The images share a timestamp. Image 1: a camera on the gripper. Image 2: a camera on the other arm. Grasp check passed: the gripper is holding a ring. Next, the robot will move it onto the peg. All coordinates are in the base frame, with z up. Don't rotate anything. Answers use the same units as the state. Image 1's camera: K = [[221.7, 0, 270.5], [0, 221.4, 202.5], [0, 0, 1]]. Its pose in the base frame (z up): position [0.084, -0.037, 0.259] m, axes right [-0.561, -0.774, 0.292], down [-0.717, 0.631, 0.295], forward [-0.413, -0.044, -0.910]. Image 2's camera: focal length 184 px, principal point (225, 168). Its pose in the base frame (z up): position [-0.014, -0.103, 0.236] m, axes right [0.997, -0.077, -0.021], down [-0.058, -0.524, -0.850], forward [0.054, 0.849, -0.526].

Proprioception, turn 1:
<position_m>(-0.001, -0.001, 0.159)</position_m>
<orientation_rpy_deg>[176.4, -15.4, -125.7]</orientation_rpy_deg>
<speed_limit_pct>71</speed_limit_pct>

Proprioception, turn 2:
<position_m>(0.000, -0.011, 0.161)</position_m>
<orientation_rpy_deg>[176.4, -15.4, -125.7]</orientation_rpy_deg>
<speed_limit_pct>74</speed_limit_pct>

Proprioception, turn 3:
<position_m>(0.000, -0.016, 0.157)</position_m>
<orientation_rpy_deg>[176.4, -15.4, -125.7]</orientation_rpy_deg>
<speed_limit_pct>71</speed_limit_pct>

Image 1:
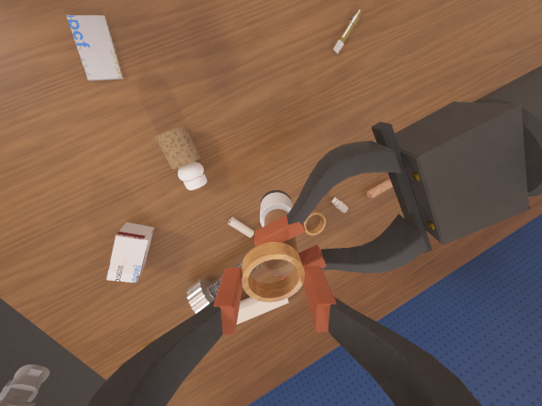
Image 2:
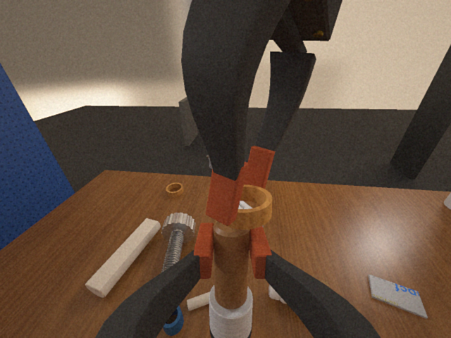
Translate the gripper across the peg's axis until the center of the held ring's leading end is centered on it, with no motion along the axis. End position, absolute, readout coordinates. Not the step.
(-0.008, -0.019, 0.158)
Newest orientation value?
[176.4, -15.4, -125.7]
